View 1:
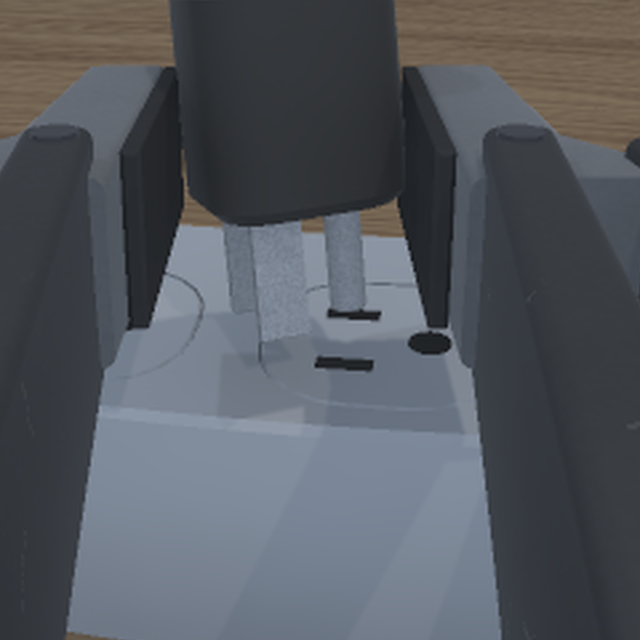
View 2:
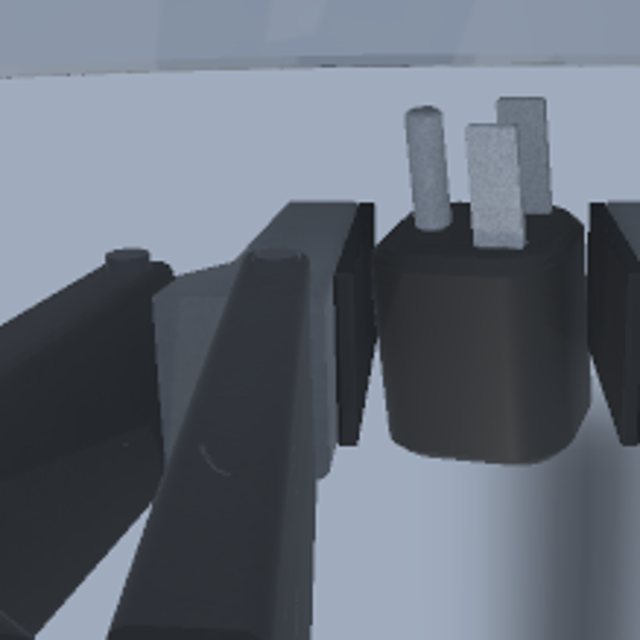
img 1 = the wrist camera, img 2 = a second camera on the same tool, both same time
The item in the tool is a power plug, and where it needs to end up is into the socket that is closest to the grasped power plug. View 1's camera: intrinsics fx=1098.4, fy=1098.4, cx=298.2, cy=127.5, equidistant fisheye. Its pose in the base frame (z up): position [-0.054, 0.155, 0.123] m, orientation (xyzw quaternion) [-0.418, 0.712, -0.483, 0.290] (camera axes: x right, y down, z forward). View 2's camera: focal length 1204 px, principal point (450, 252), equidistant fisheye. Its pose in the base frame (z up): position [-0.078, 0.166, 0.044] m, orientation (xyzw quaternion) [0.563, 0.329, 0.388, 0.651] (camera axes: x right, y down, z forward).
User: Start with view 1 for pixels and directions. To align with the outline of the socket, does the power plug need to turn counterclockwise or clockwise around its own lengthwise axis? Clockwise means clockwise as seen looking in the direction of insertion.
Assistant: clockwise
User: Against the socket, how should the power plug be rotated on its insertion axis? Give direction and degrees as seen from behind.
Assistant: Clockwise 27.6°
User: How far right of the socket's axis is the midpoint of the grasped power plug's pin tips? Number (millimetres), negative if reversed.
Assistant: -11
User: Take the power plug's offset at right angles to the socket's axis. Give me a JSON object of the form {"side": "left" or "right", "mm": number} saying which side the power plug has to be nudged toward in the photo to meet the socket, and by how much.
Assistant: {"side": "right", "mm": 11}
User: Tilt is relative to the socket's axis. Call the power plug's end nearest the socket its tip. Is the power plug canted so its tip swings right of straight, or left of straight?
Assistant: Right
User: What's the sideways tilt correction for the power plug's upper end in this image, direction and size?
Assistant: Right, 4.9°
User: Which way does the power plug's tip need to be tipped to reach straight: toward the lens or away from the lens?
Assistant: Away from the lens, by 11.8°.
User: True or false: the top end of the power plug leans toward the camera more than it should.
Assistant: False
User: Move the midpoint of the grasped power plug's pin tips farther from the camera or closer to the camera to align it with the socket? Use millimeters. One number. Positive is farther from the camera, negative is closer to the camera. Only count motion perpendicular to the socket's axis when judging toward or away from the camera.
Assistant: 3
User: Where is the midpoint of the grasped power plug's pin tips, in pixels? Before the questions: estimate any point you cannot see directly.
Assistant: (307, 316)
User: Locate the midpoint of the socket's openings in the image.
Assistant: (386, 340)
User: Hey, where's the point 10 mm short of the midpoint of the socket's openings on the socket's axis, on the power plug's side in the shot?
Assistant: (389, 276)
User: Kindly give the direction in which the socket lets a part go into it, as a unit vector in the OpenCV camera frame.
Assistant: [0.01, 0.93, 0.36]
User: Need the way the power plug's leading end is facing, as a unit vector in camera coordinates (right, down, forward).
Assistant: [0.08, 0.98, 0.16]
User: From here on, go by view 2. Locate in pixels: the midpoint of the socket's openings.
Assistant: (380, 65)
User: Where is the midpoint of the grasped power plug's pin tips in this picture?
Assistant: (466, 109)
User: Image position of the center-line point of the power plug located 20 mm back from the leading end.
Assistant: (479, 260)
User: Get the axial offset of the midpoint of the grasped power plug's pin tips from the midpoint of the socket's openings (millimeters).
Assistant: 6
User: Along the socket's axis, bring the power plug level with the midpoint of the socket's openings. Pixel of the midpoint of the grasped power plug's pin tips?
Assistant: (466, 64)
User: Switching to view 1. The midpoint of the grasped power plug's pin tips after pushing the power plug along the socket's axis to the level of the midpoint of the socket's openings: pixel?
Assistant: (307, 351)
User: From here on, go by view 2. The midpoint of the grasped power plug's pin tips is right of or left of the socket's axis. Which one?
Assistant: right
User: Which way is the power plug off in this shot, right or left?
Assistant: It's off to the right.
